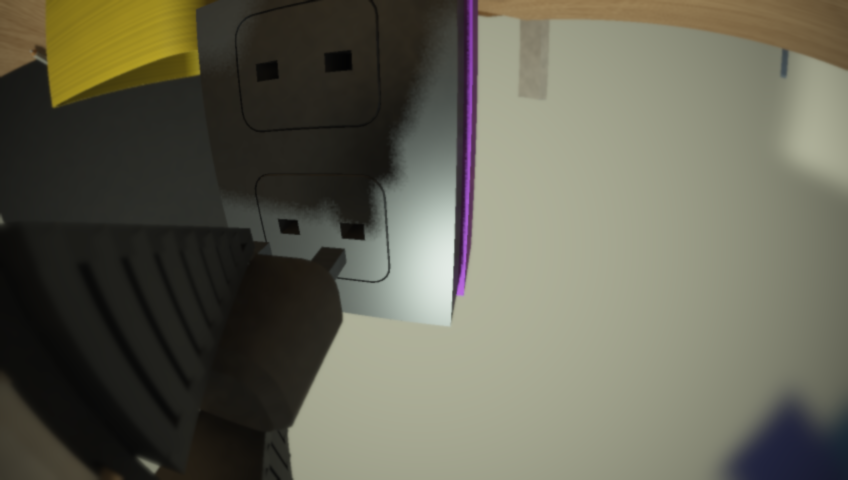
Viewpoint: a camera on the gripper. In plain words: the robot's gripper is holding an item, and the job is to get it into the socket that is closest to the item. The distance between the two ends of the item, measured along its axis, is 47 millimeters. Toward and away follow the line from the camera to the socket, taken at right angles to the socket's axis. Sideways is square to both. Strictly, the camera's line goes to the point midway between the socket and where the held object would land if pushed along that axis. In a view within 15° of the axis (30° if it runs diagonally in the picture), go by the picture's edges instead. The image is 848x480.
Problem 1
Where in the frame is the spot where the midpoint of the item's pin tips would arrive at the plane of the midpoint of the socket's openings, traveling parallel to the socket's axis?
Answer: (322, 223)

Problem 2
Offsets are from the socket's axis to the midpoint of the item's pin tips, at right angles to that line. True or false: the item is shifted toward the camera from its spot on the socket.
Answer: True

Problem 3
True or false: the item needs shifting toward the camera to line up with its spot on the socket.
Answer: False

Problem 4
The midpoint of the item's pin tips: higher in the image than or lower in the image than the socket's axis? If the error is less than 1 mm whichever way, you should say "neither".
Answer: neither

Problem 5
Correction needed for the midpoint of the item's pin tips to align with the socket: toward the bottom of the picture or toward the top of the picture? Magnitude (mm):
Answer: 0.4 mm down

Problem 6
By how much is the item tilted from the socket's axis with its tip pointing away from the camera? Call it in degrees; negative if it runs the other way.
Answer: 2

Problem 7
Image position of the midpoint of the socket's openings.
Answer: (319, 229)

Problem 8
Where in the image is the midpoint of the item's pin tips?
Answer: (296, 250)
